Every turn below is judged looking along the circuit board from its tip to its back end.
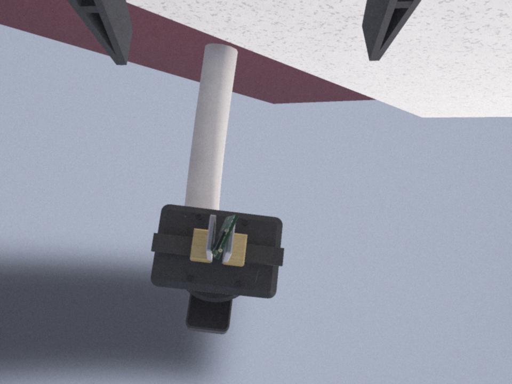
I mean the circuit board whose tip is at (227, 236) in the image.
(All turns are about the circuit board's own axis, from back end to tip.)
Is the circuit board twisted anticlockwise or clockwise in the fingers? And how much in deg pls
18 degrees clockwise

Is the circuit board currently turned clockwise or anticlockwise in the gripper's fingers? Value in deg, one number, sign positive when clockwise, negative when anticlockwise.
18
